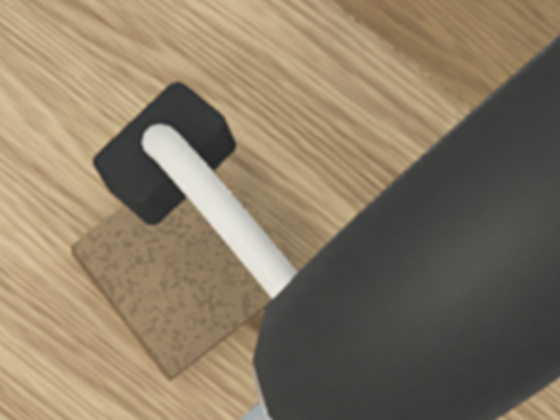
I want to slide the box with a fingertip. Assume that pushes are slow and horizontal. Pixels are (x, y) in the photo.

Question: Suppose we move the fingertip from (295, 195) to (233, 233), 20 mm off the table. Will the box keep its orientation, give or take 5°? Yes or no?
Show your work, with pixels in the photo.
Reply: In the photo, it goes mostly left.
The center of mass is at (186, 263).
The push's line passes through the center of mass.
Pushing left, through the center of mass, slides it with almost no turn.
Answer: Yes
